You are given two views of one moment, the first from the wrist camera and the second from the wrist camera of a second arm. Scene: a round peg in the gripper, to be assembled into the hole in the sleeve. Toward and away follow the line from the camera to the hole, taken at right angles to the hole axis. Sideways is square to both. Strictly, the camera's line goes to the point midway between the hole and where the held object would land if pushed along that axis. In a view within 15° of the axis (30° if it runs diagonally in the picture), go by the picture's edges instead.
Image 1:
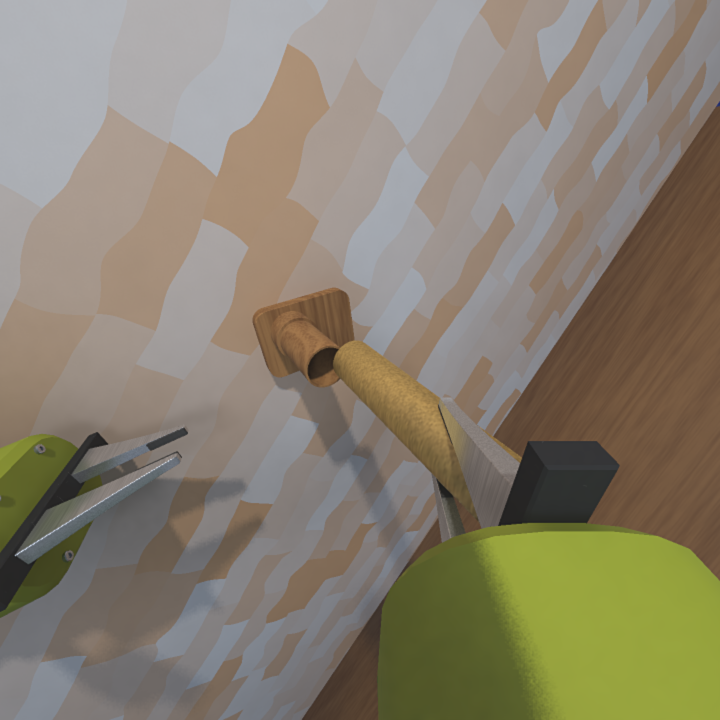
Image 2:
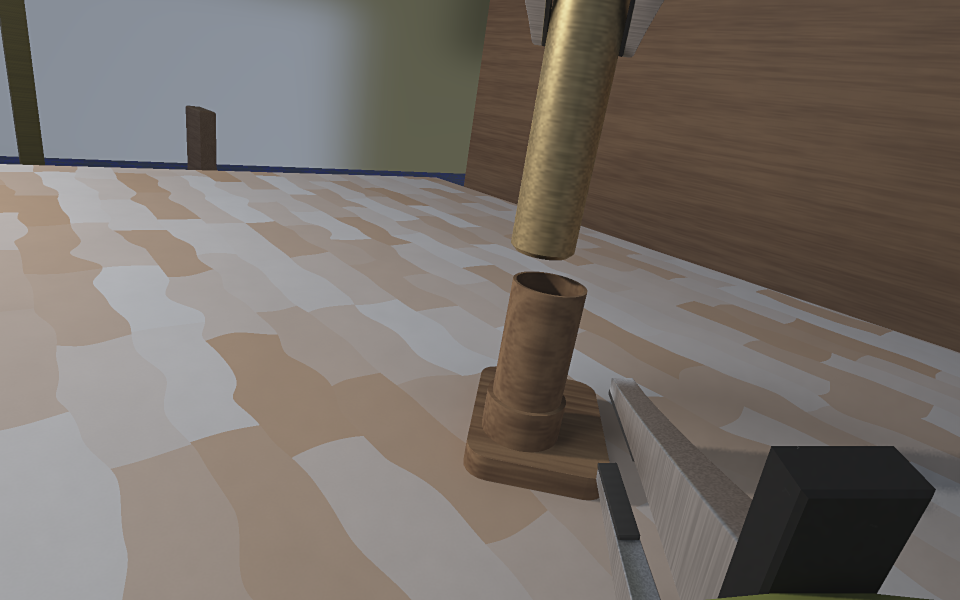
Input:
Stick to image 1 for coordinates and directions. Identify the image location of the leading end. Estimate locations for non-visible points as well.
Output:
(350, 359)
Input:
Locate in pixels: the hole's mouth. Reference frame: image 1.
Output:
(327, 367)
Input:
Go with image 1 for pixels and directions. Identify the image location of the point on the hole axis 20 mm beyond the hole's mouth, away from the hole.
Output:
(342, 382)
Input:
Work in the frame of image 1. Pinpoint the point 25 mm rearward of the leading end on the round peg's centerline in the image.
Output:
(372, 378)
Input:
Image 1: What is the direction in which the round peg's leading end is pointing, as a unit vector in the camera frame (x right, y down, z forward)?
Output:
[-0.49, -0.41, 0.76]
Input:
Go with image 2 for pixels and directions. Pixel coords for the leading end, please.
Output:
(541, 251)
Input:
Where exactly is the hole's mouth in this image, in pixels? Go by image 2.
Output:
(550, 283)
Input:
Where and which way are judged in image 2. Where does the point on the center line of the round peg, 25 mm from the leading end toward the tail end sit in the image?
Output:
(554, 188)
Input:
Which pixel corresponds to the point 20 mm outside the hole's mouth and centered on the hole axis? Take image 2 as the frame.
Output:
(560, 232)
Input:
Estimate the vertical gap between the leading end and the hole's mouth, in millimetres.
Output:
8.5
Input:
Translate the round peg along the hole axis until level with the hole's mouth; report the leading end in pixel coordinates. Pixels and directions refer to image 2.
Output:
(537, 272)
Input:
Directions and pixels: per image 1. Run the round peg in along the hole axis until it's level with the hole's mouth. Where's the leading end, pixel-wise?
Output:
(344, 353)
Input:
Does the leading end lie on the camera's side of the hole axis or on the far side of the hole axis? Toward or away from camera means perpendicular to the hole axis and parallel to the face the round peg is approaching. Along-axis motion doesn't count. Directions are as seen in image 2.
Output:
Far side
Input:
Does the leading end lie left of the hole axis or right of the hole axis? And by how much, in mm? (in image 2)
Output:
5.6 mm left
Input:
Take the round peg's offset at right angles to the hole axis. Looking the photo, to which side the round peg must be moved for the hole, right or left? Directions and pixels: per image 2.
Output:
Right
